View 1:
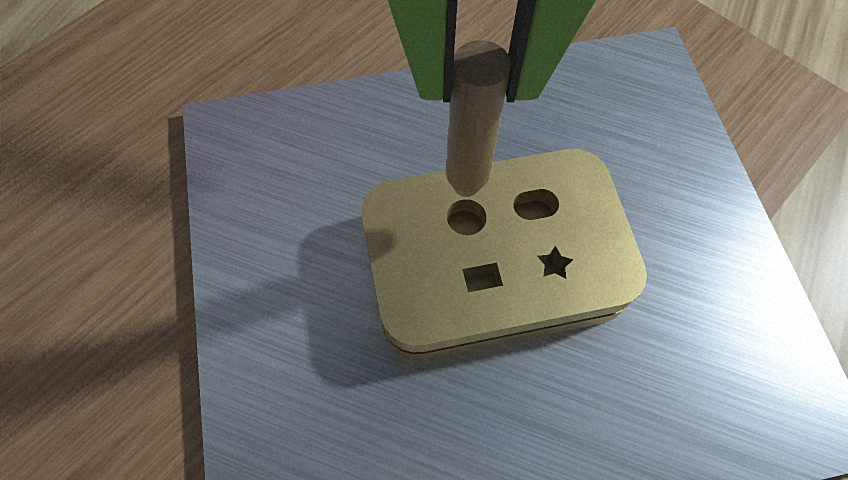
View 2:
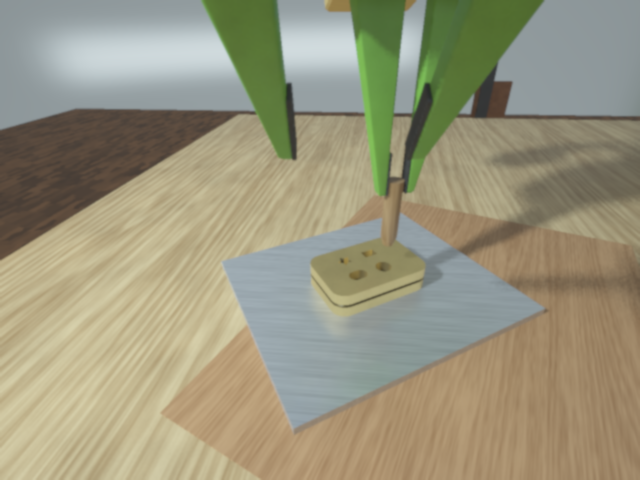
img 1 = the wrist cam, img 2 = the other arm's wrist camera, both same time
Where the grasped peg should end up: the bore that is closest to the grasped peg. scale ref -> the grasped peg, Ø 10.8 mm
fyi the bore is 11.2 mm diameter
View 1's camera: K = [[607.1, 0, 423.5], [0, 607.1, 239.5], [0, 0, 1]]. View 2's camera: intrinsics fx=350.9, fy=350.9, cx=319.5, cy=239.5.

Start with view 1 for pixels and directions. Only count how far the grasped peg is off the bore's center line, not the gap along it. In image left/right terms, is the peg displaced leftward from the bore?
Yes
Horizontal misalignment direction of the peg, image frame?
left
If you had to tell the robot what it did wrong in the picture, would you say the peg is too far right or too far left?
I'd say it's too far left.
